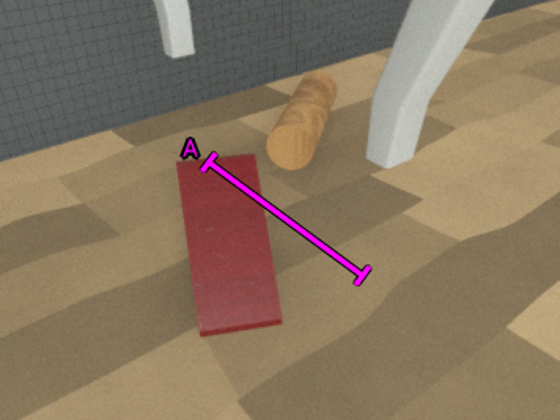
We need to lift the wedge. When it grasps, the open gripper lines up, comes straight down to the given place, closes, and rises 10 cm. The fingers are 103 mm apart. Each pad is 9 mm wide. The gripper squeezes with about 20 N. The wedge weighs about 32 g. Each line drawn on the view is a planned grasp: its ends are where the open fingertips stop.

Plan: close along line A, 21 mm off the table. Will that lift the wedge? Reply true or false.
false
